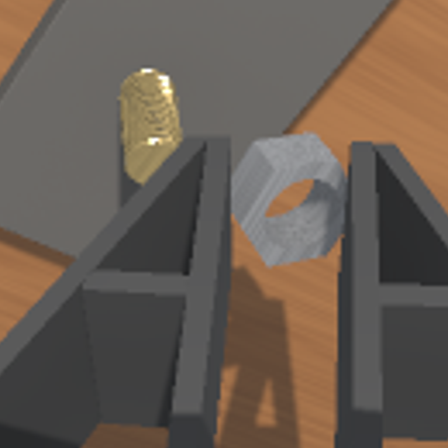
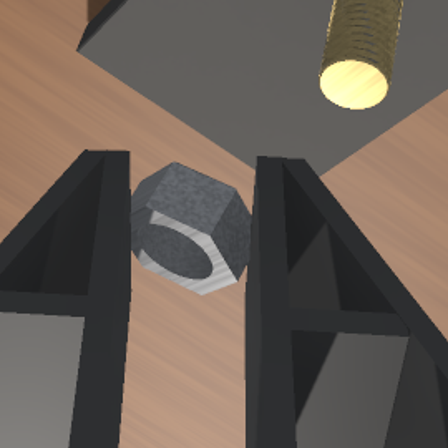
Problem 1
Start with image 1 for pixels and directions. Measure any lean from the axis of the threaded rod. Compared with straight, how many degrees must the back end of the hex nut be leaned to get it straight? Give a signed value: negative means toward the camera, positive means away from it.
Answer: +5°
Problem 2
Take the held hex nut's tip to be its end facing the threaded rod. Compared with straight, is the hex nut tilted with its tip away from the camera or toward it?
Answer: It's tilted with its tip away from the camera.
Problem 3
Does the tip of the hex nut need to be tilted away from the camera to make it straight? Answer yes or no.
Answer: no
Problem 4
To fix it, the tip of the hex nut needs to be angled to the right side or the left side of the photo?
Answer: It needs to be angled to the right side.
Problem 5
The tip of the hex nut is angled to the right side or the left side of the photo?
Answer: It is angled to the left side.
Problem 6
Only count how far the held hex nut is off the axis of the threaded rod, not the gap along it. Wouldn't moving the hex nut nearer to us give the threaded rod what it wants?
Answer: No
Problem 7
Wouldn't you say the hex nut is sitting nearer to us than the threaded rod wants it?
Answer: Yes
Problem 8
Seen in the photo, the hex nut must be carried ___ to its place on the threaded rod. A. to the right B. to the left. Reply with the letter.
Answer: B
